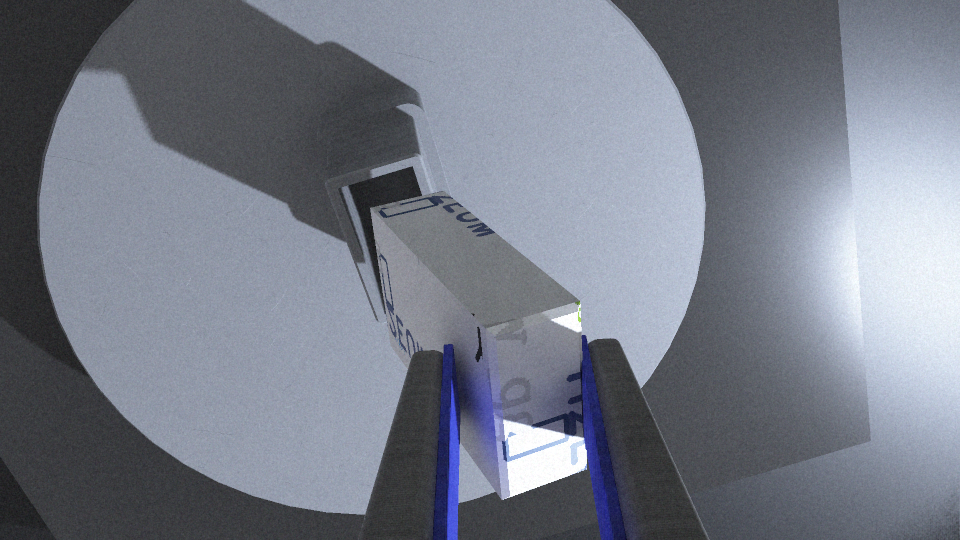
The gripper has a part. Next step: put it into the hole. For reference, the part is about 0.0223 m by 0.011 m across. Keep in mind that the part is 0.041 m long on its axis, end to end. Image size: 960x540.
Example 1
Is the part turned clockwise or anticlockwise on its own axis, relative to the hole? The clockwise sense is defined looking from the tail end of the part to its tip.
clockwise
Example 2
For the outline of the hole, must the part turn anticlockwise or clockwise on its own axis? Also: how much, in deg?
11° anticlockwise
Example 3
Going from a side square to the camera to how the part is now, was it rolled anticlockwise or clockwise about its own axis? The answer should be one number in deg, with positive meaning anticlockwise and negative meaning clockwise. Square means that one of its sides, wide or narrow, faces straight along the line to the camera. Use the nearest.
-31
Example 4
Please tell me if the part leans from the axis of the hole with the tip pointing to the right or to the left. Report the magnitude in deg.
17° left
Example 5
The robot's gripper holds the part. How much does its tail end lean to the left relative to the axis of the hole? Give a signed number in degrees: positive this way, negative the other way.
-17
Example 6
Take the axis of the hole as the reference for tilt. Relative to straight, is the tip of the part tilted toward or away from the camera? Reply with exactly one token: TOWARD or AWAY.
AWAY
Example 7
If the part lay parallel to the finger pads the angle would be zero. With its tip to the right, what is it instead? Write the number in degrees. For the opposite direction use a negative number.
-24
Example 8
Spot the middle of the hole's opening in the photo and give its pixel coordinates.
[398, 243]
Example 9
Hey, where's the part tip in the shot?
[414, 268]
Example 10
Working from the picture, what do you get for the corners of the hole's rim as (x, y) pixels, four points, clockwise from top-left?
[337, 188], [412, 166], [454, 293], [384, 314]
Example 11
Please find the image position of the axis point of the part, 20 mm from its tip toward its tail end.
[467, 325]
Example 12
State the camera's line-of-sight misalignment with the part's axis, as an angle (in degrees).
30
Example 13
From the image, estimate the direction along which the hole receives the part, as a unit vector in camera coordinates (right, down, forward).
[-0.12, -0.45, 0.88]
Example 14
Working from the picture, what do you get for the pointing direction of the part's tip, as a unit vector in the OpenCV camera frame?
[-0.40, -0.37, 0.84]
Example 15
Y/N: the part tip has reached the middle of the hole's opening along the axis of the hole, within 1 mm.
no
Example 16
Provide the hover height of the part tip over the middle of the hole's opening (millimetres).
9
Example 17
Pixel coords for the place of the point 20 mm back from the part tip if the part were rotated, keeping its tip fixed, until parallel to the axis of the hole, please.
[424, 338]
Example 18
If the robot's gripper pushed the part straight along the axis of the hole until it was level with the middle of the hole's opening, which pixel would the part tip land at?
[411, 241]
